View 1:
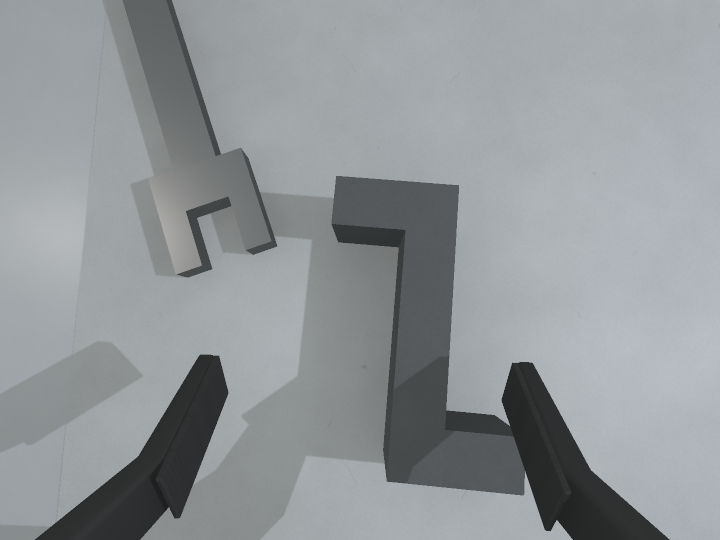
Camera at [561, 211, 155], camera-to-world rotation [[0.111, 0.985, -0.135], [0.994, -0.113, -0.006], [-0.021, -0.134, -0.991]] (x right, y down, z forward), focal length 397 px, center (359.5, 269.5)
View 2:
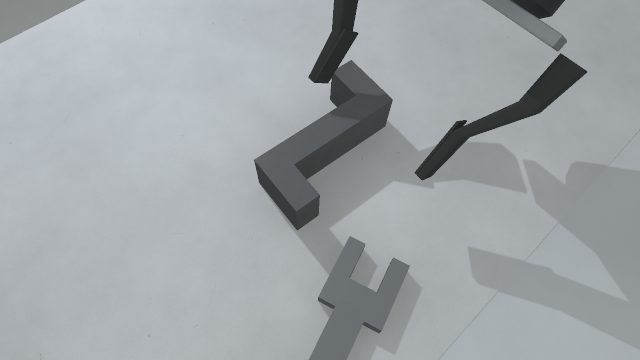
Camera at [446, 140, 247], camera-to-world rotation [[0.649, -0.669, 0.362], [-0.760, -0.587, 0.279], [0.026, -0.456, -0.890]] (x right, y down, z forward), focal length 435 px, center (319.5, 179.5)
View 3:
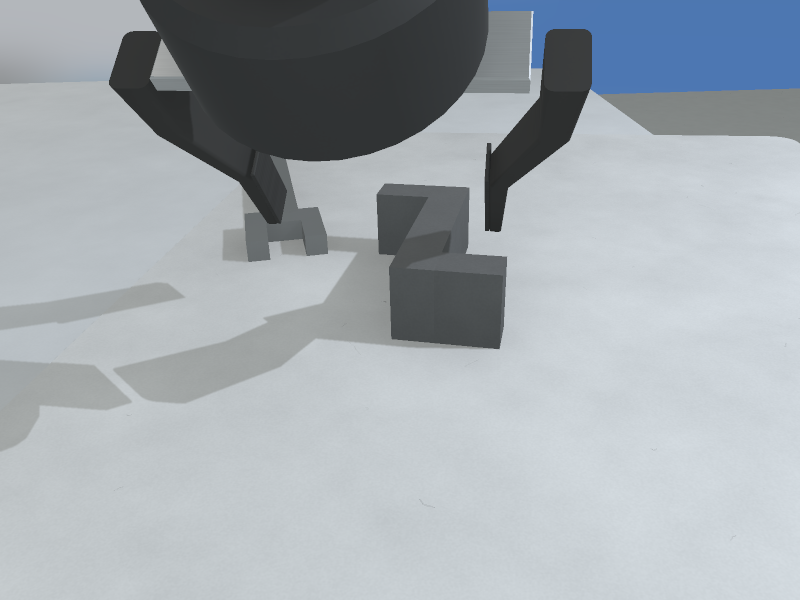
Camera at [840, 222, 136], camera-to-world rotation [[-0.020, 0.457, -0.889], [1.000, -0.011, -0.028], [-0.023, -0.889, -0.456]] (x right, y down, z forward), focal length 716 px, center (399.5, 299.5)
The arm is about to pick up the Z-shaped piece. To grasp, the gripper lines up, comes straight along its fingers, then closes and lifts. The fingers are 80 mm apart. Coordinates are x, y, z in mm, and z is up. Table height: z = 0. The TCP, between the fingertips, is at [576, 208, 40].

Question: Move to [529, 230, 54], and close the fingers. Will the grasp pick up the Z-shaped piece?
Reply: No.
